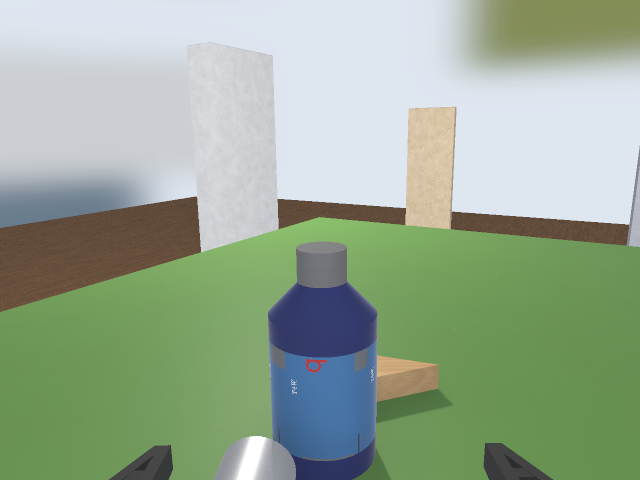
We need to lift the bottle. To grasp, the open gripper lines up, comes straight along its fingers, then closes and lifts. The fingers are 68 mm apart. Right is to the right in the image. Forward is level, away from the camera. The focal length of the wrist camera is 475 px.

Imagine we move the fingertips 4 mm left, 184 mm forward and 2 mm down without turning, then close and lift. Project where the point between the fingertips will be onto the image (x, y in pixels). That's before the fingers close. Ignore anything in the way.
(315, 253)

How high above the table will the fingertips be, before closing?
117 mm

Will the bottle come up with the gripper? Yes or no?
Yes

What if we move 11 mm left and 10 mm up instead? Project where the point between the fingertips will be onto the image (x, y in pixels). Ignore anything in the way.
(273, 415)
